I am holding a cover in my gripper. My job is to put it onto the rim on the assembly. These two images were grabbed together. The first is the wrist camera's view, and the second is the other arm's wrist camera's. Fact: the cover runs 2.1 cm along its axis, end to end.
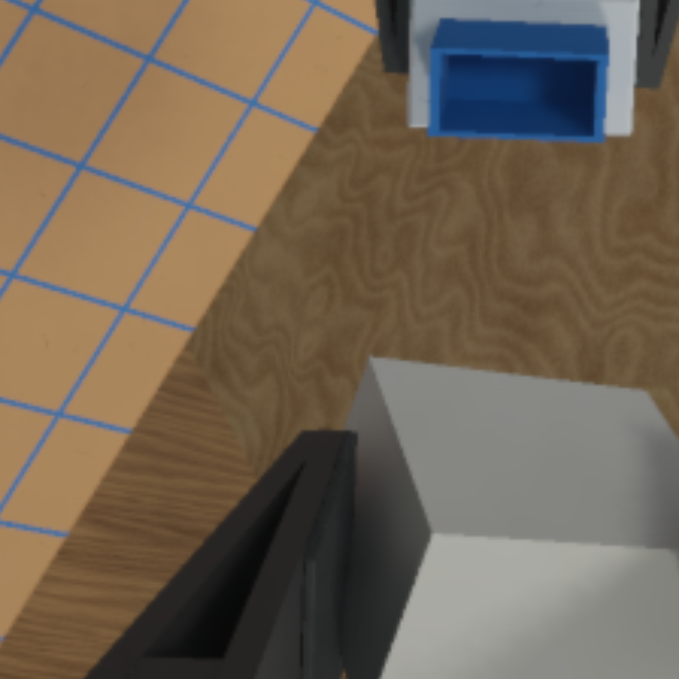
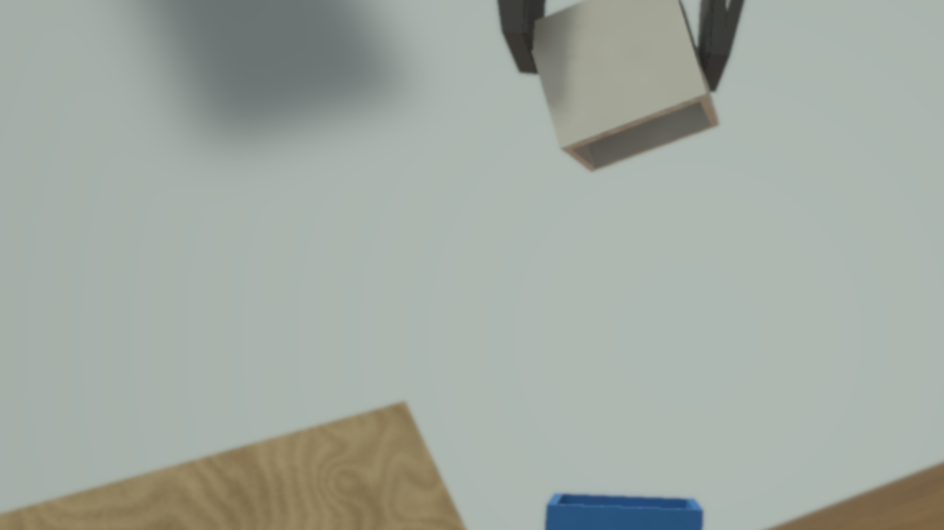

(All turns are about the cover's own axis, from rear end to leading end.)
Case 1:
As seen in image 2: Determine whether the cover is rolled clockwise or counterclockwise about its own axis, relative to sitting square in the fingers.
counterclockwise
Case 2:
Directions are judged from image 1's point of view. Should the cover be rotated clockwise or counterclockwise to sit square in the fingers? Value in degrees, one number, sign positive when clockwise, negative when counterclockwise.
-17.5
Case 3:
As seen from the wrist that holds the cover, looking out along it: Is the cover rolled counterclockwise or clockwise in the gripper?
clockwise
